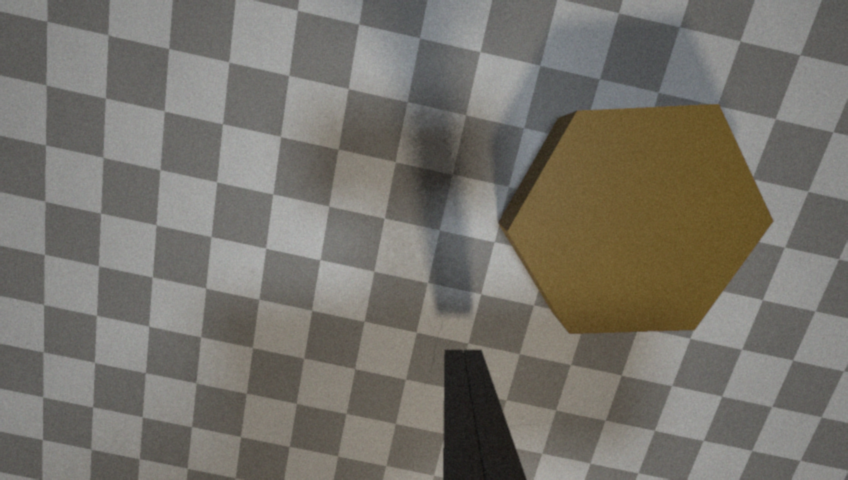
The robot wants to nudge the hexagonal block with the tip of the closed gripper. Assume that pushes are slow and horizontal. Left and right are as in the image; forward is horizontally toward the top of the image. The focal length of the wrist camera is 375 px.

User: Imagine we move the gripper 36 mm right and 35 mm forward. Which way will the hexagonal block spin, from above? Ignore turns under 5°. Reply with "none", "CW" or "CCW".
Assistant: none

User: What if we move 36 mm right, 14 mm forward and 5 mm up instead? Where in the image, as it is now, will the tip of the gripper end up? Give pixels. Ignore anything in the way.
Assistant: (582, 332)

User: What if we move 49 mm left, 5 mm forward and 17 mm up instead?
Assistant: (299, 378)

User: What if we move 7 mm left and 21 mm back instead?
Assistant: (442, 421)
